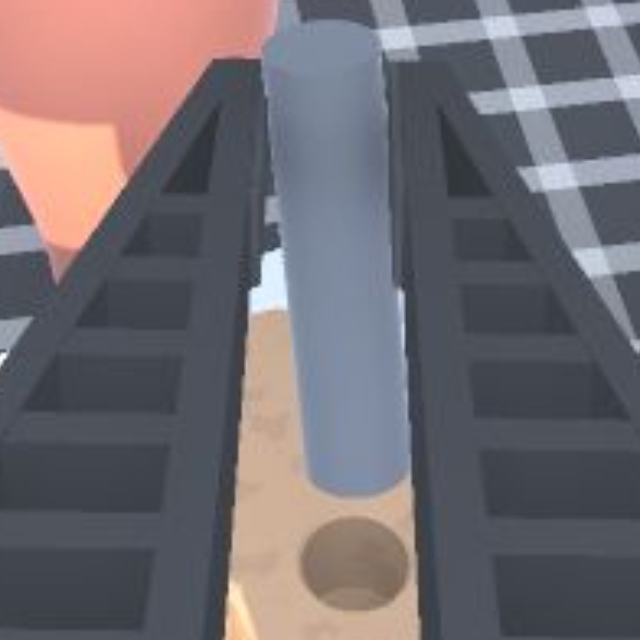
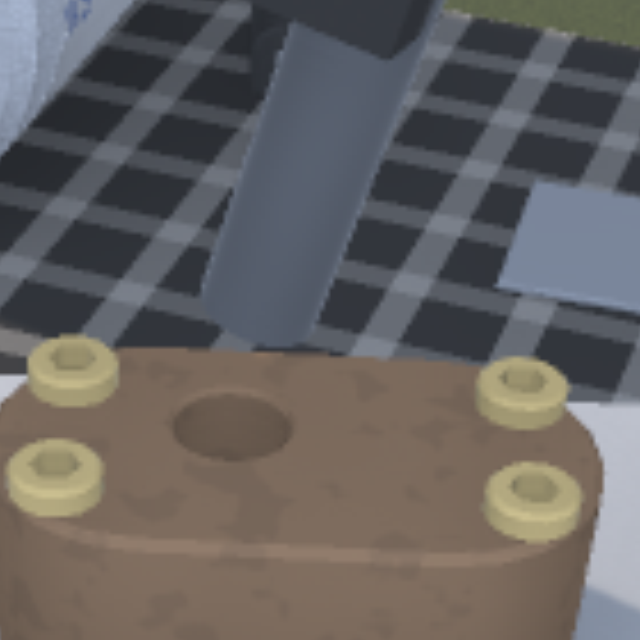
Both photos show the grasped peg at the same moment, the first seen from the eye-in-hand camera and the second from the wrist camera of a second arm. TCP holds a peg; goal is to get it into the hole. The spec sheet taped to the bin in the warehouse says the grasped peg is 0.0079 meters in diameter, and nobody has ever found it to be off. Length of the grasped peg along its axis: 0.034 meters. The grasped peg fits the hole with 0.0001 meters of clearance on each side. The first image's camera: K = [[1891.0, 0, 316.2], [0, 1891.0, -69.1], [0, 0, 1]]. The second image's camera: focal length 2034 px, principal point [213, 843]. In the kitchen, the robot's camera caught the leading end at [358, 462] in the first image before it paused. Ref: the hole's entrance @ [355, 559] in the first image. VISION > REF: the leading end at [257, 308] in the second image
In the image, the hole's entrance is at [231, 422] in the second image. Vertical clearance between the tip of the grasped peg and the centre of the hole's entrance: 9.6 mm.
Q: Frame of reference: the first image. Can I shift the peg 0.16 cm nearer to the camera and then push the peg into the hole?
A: Not yet. Swing the peg's back end 6° to the right and 14° nearer to the camera, pivoting on its leading end. Then make that move, and slide it straight in.
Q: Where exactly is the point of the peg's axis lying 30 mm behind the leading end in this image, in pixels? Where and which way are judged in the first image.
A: [325, 99]
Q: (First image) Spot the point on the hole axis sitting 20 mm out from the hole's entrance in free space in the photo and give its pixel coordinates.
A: [360, 388]
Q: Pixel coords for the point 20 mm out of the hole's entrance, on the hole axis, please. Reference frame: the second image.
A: [242, 154]
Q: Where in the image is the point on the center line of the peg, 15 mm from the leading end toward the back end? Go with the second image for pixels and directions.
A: [332, 106]
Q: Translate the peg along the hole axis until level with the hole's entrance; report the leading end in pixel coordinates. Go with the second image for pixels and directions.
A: [251, 431]
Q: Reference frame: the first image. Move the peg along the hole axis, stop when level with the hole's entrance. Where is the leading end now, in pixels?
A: [356, 540]
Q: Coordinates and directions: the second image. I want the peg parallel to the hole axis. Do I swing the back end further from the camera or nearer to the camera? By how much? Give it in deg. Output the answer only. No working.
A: Further, 2°
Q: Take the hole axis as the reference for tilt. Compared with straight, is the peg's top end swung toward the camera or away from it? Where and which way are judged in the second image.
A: The top end is swung toward the camera.
